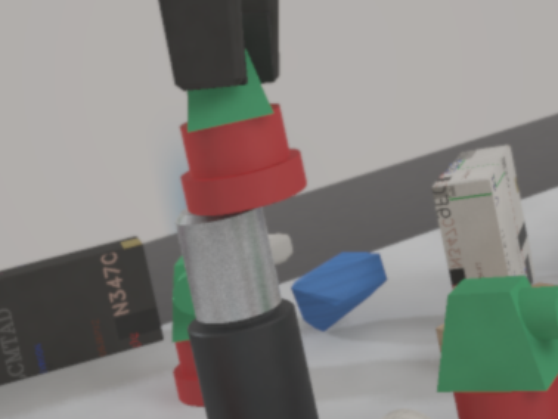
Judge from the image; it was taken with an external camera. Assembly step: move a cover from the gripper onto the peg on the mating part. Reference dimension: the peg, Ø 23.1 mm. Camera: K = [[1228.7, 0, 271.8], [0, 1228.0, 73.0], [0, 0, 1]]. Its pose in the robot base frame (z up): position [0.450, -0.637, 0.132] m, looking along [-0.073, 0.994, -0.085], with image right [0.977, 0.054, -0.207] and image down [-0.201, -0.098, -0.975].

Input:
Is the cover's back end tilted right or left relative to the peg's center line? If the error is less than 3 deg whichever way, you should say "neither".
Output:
neither

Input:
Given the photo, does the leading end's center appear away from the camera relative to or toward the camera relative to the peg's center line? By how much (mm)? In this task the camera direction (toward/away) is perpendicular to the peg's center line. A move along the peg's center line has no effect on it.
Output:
Toward, 1.8 mm

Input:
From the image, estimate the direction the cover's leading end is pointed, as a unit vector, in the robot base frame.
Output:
[0.00, 0.02, -1.00]

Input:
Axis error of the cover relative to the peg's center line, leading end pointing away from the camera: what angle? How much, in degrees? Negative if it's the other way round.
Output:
+1

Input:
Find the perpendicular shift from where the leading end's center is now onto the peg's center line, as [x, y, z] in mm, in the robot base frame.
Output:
[-8.5, 0.7, 0.0]

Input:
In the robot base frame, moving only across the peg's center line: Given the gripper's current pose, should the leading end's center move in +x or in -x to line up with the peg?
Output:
-x

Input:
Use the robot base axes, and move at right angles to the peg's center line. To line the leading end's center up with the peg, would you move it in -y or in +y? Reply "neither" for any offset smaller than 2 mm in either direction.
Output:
neither

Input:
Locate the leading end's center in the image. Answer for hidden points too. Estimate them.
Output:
(247, 197)

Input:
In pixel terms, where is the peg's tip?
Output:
(216, 204)

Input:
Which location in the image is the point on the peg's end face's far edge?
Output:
(215, 198)

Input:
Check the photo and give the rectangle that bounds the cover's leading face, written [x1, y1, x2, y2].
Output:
[188, 179, 307, 215]

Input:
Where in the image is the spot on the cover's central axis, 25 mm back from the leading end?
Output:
(227, 104)

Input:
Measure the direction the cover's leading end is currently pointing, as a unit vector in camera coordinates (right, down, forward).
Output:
[0.21, 0.97, 0.11]

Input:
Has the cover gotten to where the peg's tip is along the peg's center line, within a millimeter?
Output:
Yes

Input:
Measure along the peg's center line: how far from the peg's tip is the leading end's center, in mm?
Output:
0.5 mm

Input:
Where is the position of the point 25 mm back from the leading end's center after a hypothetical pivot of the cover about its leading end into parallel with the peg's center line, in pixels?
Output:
(227, 103)

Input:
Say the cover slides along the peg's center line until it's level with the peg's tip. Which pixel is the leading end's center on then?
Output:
(248, 199)

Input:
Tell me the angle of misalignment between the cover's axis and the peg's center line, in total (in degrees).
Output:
1 deg
